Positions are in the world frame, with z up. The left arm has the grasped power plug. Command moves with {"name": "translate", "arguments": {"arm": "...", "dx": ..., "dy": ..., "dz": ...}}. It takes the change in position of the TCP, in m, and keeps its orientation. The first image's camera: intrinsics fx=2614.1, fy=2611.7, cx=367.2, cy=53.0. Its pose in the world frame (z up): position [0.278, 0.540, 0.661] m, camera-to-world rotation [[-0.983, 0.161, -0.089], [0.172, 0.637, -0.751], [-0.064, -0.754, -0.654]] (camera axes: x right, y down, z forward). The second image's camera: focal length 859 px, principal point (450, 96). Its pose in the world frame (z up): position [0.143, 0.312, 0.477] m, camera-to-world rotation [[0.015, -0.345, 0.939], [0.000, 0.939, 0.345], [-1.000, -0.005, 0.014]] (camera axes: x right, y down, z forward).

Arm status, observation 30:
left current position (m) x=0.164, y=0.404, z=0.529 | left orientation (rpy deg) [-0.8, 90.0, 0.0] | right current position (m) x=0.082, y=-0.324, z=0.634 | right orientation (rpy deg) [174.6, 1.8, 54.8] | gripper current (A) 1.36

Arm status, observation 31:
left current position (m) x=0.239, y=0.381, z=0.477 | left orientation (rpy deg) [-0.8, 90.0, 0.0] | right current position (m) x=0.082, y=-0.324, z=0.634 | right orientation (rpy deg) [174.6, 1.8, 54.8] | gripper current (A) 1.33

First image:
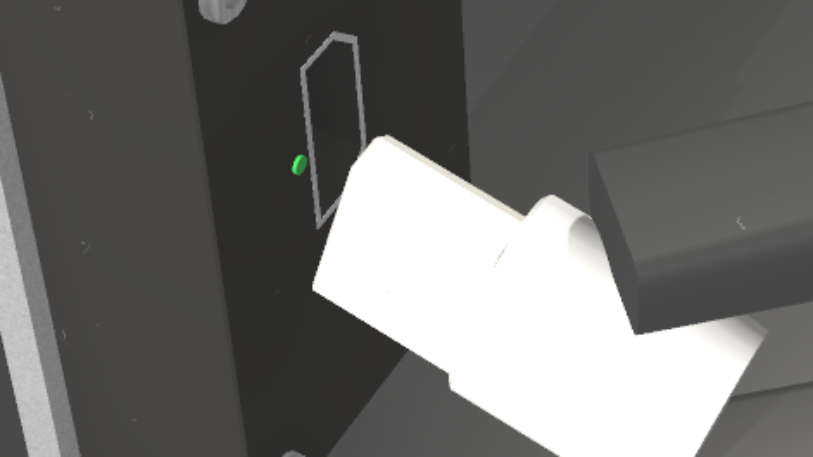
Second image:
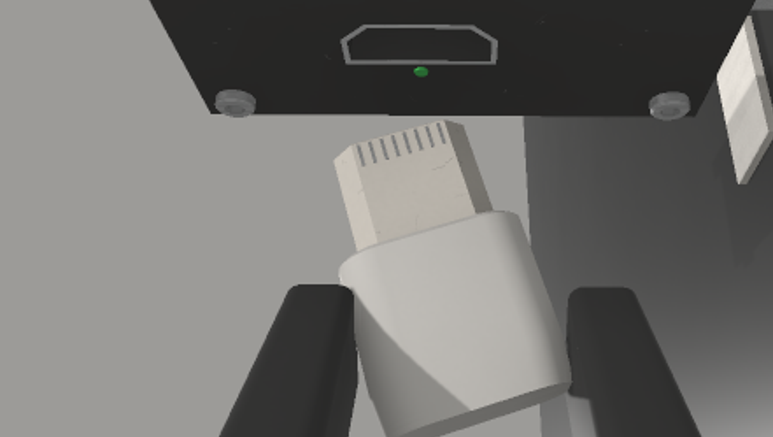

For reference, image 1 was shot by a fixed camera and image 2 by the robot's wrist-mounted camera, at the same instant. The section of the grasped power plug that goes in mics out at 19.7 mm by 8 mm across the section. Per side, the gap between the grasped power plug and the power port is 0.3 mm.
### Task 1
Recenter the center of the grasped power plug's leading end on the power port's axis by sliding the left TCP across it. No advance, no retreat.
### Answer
{"name": "translate", "arguments": {"arm": "left", "dx": -0.008, "dy": -0.009, "dz": -0.003}}
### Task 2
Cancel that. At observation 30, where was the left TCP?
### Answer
x=0.164, y=0.404, z=0.529
